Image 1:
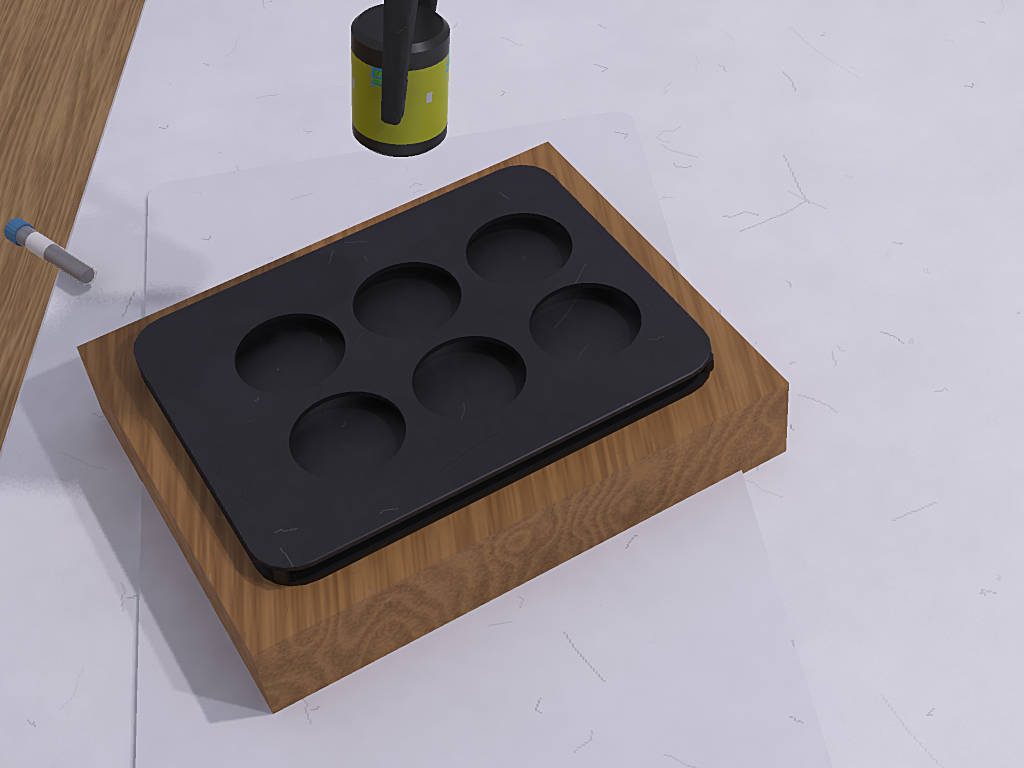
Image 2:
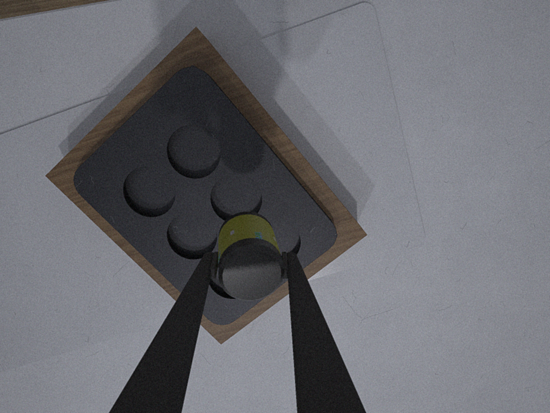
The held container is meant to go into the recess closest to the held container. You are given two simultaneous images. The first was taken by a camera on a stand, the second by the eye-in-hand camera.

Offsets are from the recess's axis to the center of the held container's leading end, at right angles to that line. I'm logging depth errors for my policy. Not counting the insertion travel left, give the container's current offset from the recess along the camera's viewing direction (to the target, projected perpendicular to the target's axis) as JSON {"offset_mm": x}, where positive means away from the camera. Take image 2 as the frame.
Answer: {"offset_mm": 0.8}

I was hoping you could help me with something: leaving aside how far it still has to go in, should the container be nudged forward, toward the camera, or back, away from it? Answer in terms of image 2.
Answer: forward

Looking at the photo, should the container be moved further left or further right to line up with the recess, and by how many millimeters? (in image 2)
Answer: Further left, 12.1 mm

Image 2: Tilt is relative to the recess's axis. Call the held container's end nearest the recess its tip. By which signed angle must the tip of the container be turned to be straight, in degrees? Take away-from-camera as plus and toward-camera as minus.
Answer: +4.7°

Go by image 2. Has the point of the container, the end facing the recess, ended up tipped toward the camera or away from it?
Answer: Toward the camera

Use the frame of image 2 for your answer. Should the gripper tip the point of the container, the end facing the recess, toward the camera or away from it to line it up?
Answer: Away from it

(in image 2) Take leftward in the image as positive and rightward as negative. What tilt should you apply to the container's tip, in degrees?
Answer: -9.1°

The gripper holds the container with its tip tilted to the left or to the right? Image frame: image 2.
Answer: The tip is tilted to the left.

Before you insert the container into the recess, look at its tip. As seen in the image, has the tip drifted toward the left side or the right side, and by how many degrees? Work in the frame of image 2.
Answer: The left side, 9.1 degrees
